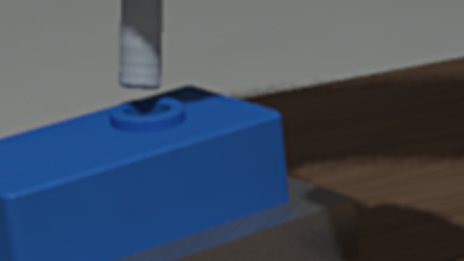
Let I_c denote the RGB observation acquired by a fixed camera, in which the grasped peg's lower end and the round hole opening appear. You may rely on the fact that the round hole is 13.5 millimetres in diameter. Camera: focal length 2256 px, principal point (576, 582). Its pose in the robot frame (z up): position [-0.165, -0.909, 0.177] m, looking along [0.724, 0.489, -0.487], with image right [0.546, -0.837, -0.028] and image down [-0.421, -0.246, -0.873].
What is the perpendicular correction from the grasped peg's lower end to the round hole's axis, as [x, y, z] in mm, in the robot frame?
[-3.0, -4.7, 0.0]
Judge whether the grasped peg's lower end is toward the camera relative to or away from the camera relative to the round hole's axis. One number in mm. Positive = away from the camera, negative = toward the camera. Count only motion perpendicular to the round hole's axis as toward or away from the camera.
+5.4
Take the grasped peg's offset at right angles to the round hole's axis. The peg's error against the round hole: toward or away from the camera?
Away
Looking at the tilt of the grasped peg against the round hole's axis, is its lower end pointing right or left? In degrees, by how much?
left, 8°
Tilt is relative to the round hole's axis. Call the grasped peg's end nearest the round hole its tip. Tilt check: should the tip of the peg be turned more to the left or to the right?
right
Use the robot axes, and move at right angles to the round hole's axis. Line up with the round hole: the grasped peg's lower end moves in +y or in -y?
-y
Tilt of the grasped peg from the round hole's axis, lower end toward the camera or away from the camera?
toward
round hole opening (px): (146, 108)
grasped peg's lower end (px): (139, 88)
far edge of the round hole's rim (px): (145, 101)
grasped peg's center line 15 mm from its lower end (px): (141, 35)
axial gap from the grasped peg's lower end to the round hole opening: 4.5 mm
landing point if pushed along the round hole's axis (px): (141, 103)
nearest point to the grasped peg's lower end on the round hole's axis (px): (144, 93)
